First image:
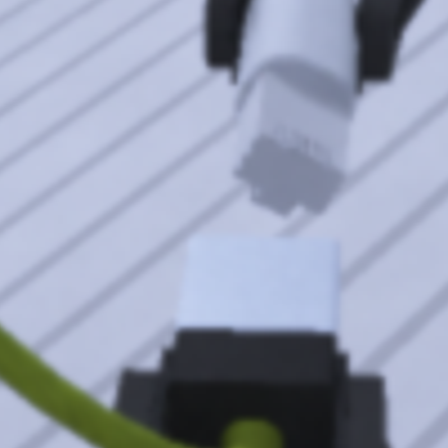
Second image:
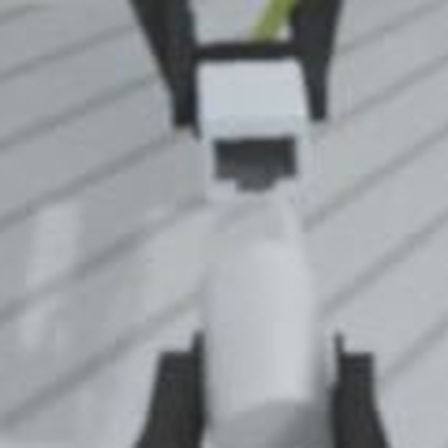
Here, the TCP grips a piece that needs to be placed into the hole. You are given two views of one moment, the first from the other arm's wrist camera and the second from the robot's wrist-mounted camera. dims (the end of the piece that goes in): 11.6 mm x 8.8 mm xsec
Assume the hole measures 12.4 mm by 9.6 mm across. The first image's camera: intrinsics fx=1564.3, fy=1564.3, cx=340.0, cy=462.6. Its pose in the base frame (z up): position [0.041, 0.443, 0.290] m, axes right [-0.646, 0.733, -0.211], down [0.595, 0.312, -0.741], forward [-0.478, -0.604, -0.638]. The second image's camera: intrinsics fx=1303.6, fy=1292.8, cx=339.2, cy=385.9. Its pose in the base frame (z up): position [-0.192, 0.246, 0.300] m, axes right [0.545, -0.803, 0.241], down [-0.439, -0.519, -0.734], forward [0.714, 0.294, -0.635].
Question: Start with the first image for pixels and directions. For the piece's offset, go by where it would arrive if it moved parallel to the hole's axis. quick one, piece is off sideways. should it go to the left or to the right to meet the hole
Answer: to the left

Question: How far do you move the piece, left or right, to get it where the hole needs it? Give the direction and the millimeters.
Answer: 1 mm left

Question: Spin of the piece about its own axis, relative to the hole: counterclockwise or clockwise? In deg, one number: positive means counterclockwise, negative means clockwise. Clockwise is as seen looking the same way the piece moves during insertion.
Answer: 27

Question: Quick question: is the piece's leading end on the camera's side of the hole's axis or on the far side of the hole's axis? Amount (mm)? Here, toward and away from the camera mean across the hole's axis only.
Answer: camera's side, 2 mm

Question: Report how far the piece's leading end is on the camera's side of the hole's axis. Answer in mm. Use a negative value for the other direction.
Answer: 2
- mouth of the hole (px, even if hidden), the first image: (266, 293)
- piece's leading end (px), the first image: (289, 175)
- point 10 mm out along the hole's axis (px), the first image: (271, 240)
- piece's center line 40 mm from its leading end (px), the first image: (302, 15)
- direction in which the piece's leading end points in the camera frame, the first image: [-0.02, 0.68, -0.74]
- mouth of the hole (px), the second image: (255, 158)
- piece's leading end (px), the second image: (251, 221)
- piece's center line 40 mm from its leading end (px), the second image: (269, 415)
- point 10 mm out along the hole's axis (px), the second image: (259, 194)
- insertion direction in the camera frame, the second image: [-0.10, -0.65, 0.75]
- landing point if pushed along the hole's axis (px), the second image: (244, 147)
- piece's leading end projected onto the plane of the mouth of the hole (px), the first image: (281, 278)
